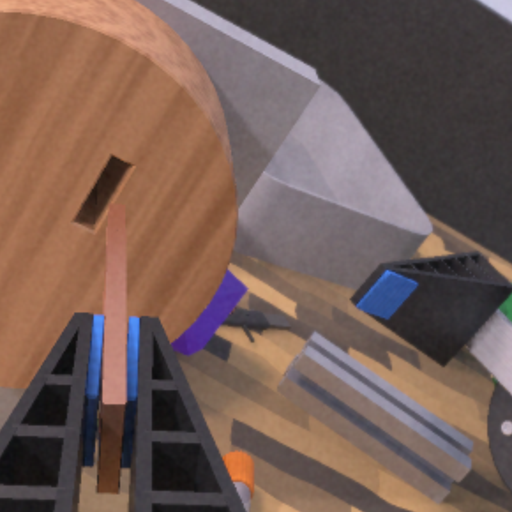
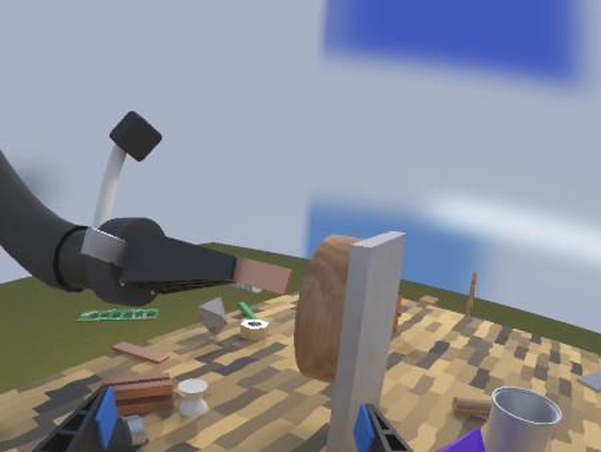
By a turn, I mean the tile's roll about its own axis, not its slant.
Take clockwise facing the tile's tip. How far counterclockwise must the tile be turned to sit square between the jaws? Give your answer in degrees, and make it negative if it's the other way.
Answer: 0

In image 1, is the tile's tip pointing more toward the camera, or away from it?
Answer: away
